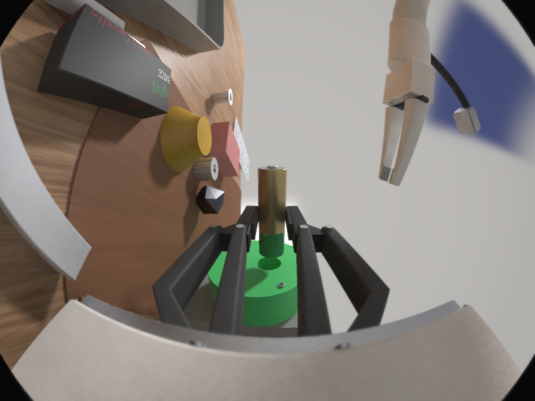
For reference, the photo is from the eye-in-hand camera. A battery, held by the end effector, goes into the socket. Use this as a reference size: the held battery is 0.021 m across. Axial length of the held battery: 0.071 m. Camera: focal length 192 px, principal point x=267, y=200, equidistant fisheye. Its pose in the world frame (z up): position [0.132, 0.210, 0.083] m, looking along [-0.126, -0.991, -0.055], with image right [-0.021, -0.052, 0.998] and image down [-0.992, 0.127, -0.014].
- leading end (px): x=271, y=251
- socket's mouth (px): x=269, y=263
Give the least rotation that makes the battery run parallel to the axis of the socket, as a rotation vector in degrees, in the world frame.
[0, 2, -2]
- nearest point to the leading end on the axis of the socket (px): x=268, y=251
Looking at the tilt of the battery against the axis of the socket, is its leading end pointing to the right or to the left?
left
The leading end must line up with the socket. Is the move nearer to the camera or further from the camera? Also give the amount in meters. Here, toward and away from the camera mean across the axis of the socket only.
0.001 m further
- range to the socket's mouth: 17.1 cm
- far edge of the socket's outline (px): x=268, y=256
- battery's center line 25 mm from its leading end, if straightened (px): x=270, y=224
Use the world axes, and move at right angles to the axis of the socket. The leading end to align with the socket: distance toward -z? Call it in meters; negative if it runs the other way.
0.002
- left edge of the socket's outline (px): x=256, y=263
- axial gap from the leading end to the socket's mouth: 0.013 m
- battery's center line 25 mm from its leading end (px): x=271, y=224
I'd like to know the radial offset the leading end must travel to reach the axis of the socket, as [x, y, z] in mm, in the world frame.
[0.1, -0.8, -2.5]
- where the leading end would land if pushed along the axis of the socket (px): x=271, y=263
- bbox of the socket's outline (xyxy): [256, 257, 281, 270]
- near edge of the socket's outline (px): x=269, y=270
